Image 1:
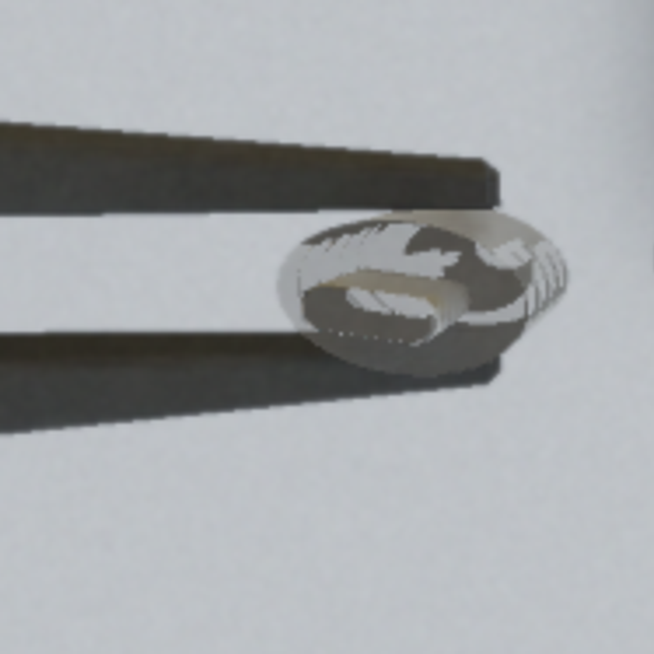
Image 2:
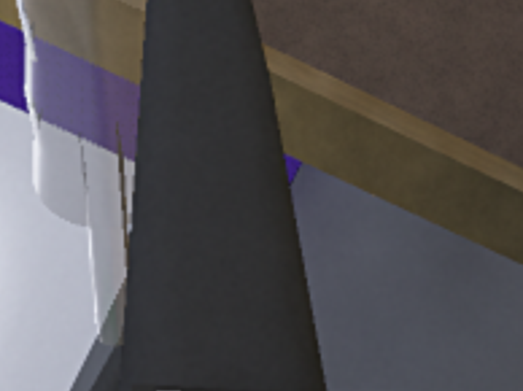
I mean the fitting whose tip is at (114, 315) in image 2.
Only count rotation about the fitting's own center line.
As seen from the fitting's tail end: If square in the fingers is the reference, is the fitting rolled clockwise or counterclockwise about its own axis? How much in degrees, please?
counterclockwise, 7°
